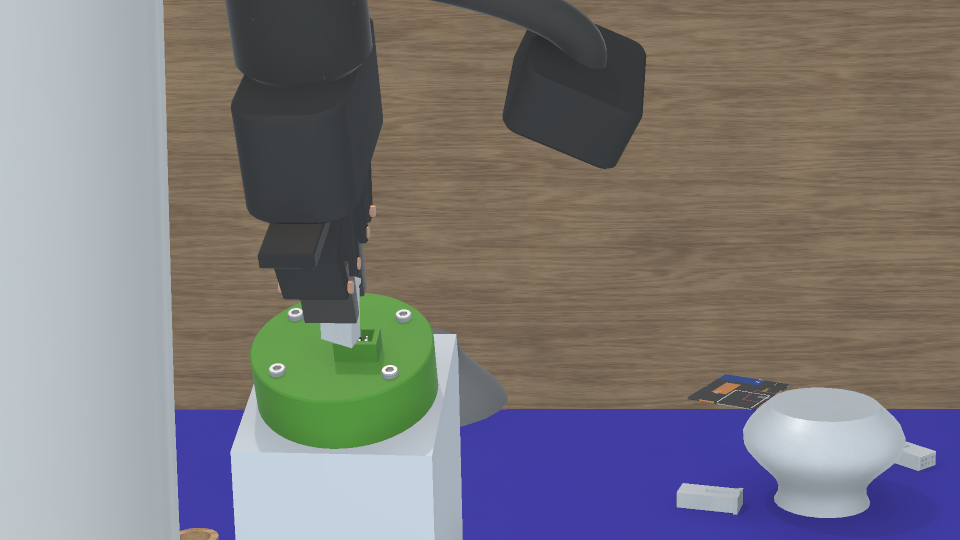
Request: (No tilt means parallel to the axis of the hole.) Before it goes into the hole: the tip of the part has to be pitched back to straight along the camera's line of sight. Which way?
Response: Toward the lens

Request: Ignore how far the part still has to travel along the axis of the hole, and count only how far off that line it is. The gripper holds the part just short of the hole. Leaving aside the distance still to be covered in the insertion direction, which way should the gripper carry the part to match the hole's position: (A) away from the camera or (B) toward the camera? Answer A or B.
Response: A

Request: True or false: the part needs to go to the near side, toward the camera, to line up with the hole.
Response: False

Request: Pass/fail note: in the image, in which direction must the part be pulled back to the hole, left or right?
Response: Right

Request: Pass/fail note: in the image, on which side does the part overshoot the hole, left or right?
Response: Left

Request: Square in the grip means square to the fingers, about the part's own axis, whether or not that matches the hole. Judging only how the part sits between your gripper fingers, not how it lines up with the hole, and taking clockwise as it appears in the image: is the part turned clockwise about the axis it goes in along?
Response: Yes

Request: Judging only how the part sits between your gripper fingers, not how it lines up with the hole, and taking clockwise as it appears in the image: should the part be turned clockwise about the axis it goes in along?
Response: No

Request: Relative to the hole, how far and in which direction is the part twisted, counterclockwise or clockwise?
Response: It's twisted 16° clockwise.

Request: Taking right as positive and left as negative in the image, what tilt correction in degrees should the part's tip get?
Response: 4°

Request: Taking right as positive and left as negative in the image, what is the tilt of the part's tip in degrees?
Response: -4°
